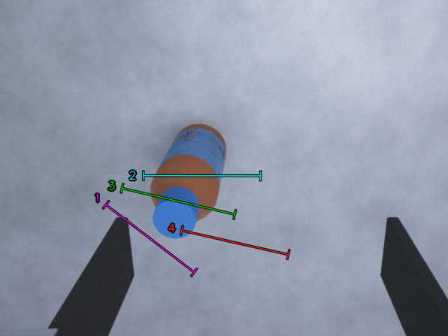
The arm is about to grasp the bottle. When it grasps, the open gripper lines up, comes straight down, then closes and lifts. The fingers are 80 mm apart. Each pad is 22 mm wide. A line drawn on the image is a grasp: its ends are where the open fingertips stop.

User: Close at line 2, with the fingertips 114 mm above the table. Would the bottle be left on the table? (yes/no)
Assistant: yes
